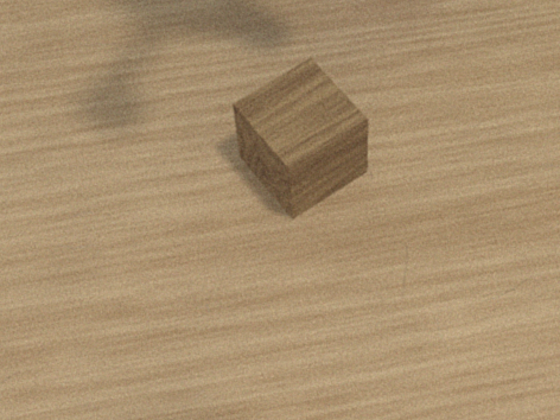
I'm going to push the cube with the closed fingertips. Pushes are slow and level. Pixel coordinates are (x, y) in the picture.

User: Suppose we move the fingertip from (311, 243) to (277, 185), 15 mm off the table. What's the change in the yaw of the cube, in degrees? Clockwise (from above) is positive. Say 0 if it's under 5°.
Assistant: 32

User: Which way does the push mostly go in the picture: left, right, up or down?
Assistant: up
